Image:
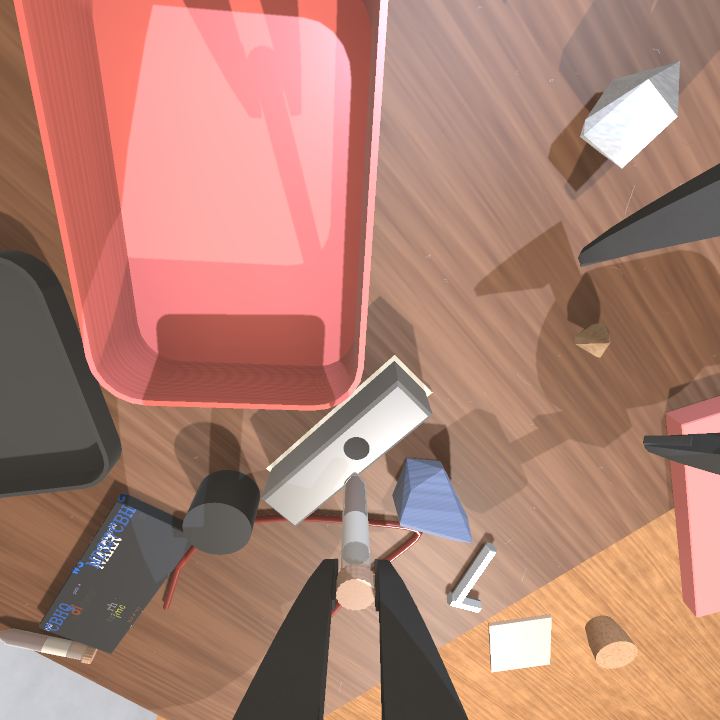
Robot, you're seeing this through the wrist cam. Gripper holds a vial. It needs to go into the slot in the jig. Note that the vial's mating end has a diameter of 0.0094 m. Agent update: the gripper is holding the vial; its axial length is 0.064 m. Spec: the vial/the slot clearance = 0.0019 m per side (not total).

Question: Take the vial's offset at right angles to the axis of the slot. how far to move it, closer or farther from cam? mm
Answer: farther, 4.6 mm
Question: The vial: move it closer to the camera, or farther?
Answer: Farther
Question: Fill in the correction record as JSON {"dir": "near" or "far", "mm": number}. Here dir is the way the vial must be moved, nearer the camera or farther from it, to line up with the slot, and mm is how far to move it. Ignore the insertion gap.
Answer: {"dir": "far", "mm": 4.6}
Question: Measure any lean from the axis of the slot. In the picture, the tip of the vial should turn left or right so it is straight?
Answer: right
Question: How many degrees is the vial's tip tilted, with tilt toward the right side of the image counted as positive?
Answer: -2°
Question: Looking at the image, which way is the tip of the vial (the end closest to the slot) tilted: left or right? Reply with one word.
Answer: left
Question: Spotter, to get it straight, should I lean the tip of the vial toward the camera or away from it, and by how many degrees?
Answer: Toward the camera, 2°
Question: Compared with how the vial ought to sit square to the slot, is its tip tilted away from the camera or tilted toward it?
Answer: Away from the camera
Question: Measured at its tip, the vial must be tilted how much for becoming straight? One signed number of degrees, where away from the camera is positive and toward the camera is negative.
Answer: -2°
